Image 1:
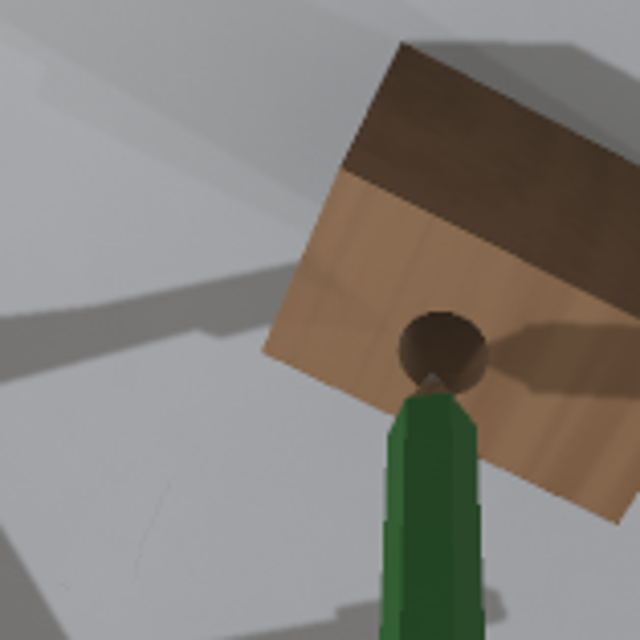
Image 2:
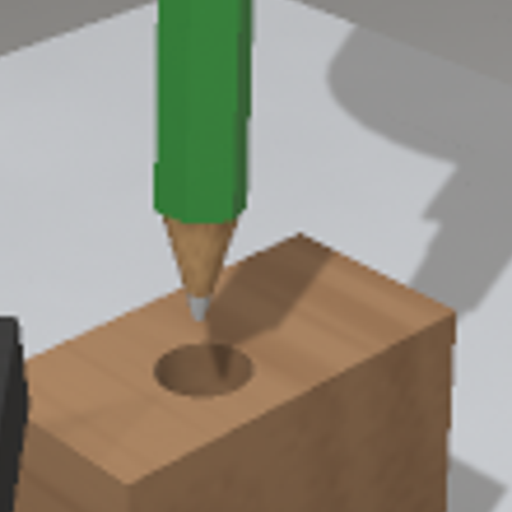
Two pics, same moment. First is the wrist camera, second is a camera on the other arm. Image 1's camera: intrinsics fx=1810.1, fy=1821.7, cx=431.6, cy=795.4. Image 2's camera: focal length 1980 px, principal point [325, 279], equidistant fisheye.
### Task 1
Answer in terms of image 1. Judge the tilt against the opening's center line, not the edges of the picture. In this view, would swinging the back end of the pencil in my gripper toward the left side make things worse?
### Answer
No
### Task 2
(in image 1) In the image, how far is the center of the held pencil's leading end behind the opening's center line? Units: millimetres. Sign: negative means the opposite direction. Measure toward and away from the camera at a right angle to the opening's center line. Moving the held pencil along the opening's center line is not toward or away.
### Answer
0
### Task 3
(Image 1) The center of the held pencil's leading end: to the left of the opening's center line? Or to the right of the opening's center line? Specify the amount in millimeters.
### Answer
0 mm
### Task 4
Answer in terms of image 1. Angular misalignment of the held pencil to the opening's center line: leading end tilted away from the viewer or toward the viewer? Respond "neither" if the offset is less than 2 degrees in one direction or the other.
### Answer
Away
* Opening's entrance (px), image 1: [443, 354]
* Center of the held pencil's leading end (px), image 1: [432, 378]
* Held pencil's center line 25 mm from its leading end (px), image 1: [432, 480]
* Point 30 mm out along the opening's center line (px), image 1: [403, 478]
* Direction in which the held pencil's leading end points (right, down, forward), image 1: [0.00, -0.64, 0.77]
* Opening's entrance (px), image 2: [203, 369]
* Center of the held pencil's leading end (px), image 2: [198, 319]
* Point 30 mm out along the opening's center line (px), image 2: [198, 137]
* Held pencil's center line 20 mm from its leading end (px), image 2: [202, 152]
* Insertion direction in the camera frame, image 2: [-0.01, 0.86, 0.50]
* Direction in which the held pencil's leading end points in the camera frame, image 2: [-0.04, 0.93, 0.36]
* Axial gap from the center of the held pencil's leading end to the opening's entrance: 7 mm
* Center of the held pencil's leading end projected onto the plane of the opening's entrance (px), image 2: [200, 370]
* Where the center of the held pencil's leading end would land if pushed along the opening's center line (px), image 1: [440, 351]
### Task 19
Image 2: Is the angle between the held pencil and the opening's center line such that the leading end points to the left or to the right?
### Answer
Left
